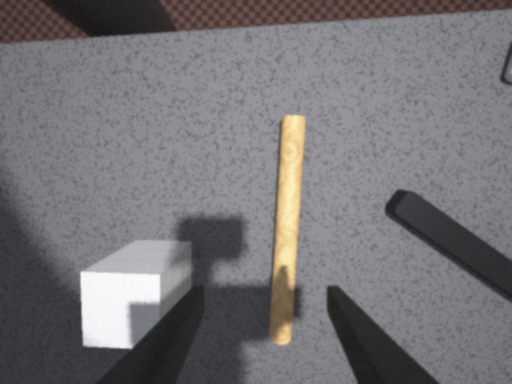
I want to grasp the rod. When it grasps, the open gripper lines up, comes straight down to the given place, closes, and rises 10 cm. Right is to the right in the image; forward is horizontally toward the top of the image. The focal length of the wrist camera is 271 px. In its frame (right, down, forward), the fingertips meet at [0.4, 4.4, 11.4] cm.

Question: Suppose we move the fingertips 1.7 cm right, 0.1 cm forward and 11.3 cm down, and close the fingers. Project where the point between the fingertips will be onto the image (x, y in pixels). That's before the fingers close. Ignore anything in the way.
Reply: [284, 231]

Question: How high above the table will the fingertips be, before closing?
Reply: 0.8 cm

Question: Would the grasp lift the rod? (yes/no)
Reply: yes
